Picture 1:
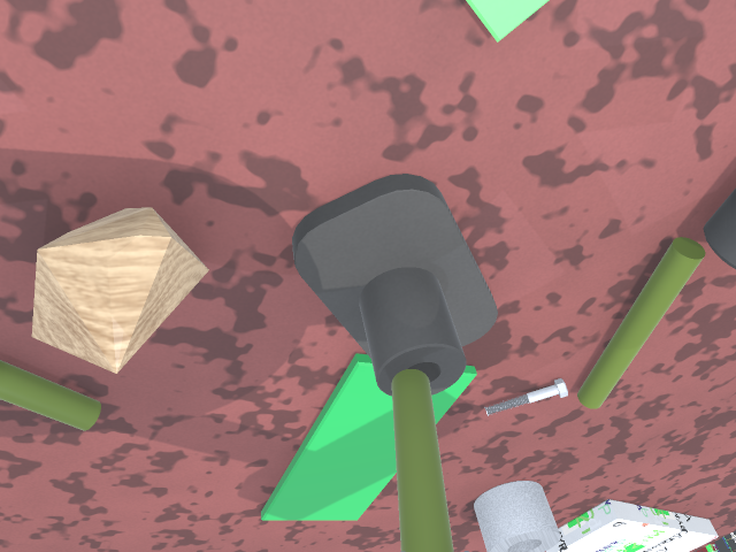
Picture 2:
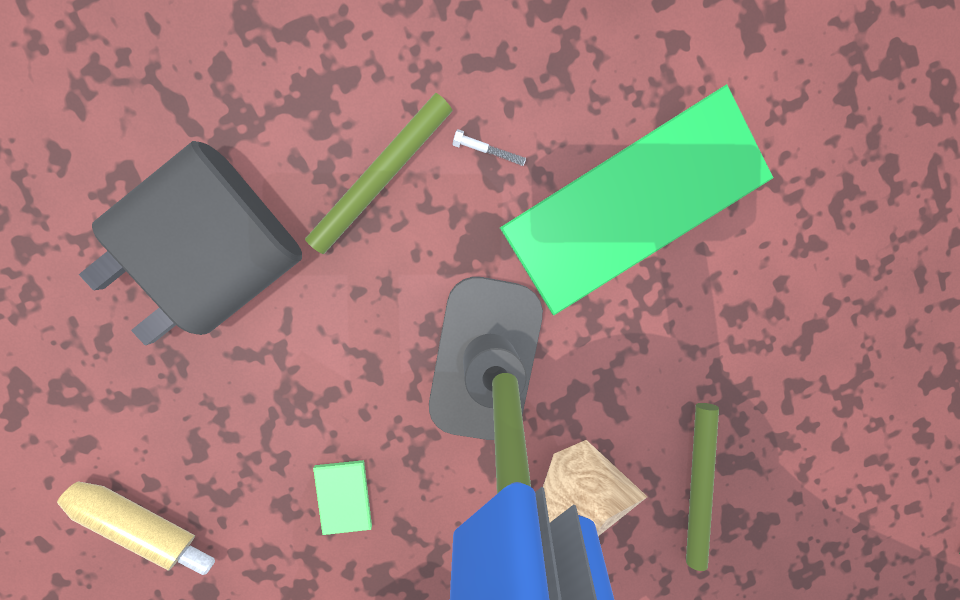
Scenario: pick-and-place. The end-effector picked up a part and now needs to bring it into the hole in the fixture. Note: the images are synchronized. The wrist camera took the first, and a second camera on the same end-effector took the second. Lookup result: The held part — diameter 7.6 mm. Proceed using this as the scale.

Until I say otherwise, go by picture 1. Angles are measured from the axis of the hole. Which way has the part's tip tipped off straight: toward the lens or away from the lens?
Away from the lens, by 20°.

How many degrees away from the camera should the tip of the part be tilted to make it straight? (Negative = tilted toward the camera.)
-20°

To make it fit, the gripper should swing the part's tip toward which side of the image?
Left
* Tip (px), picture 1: [410, 384]
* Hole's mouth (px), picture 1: [421, 374]
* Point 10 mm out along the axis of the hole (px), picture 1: [434, 417]
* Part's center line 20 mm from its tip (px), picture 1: [417, 457]
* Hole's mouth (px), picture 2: [495, 378]
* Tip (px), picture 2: [505, 383]
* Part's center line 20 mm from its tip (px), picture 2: [509, 433]
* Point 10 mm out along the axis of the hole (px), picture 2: [499, 390]
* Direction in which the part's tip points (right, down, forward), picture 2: [0.00, -0.47, 0.88]
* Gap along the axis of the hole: 1.5 mm
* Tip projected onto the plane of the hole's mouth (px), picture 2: [504, 381]
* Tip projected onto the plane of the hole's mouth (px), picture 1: [409, 378]

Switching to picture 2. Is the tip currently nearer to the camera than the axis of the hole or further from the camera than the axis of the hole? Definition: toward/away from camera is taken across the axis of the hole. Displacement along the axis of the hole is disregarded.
Further
